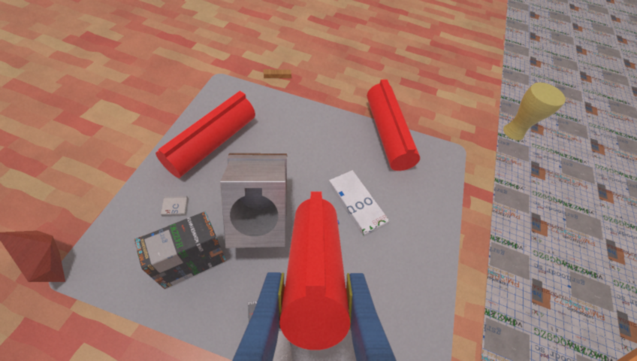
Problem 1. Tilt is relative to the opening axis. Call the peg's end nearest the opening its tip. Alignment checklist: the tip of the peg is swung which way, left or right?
right

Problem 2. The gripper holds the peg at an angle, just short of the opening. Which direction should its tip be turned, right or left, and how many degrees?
Left, 6 degrees

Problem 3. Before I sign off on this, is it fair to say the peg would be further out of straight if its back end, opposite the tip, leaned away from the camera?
No

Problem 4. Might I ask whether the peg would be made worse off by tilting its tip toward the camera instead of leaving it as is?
No

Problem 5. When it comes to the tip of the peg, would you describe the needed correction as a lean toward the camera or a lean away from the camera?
Toward

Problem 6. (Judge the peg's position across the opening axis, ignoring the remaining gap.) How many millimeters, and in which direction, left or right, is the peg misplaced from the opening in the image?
50.0 mm, right

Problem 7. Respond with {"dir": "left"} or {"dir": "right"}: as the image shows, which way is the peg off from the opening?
{"dir": "right"}

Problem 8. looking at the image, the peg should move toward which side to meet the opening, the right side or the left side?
the left side
